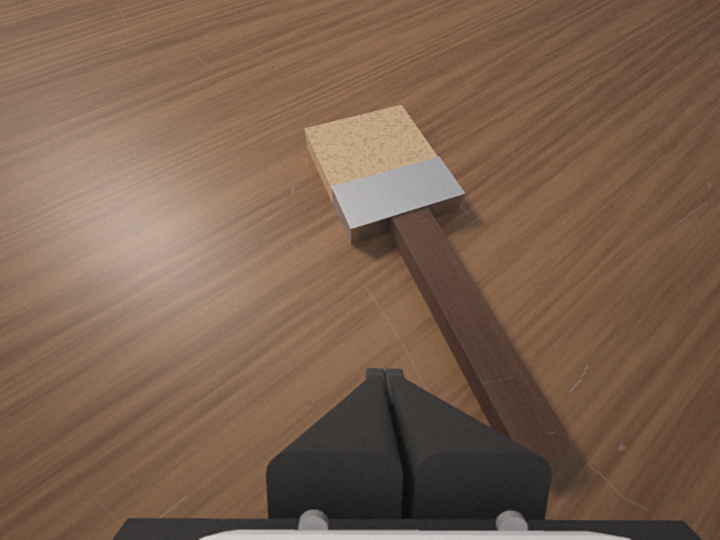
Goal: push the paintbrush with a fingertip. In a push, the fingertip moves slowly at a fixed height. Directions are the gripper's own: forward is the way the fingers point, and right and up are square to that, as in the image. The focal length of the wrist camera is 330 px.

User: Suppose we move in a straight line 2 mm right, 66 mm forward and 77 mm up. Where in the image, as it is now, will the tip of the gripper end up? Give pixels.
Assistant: [381, 175]

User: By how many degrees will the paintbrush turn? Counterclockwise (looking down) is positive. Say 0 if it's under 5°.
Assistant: -13

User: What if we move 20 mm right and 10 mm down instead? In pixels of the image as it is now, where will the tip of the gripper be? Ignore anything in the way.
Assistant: [437, 410]
